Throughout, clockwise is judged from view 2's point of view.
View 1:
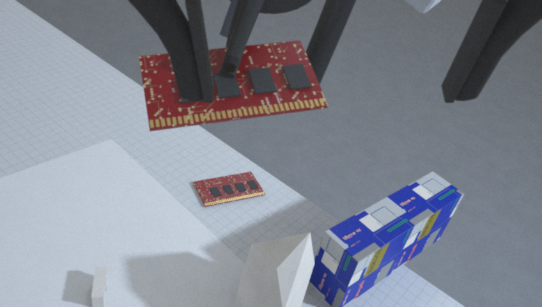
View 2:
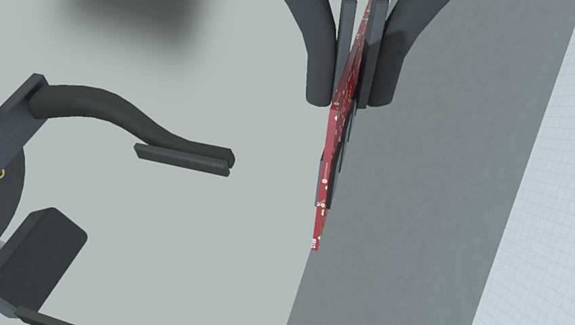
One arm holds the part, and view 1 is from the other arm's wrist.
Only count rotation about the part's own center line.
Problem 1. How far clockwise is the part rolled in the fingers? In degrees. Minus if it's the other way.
14
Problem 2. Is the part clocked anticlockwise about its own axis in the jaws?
no
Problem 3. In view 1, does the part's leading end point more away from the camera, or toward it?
toward
